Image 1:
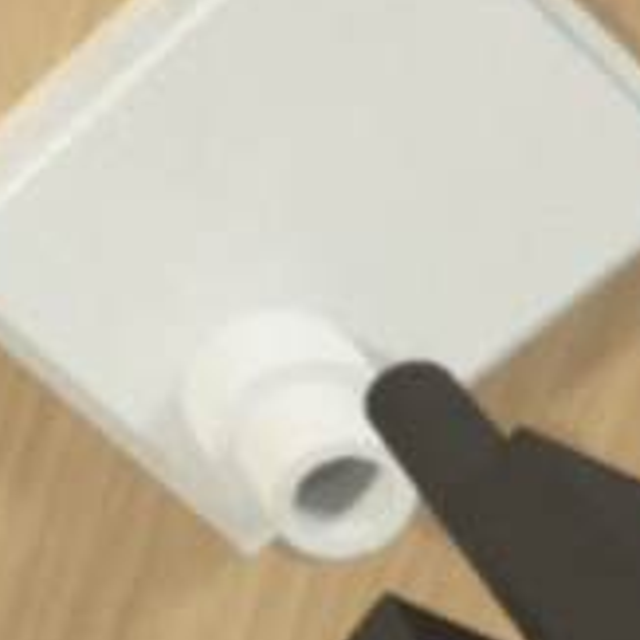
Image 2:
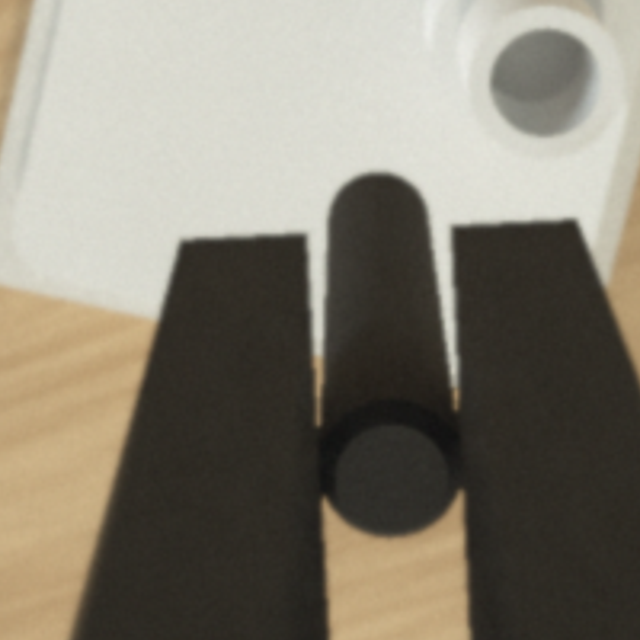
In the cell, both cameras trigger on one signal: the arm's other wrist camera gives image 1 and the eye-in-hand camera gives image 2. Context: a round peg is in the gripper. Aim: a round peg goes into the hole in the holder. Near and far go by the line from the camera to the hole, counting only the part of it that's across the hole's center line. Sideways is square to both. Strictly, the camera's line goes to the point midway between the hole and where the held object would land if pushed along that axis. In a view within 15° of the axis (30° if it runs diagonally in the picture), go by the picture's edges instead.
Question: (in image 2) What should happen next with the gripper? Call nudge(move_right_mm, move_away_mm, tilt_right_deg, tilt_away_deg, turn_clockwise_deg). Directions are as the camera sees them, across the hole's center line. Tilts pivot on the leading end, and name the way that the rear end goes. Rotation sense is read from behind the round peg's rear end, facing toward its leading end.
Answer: nudge(12.4, -3.7, 0, 0, 0)
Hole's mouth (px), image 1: (343, 498)
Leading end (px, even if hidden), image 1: (406, 394)
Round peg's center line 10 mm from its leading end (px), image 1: (468, 473)
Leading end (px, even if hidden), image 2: (378, 215)
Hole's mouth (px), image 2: (545, 82)
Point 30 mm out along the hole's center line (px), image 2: (632, 282)
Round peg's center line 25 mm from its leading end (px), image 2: (389, 435)
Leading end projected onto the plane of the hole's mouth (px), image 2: (376, 175)
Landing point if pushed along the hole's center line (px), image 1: (369, 346)

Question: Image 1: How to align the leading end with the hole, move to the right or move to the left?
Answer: Left

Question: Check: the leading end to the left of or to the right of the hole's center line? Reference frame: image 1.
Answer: Right
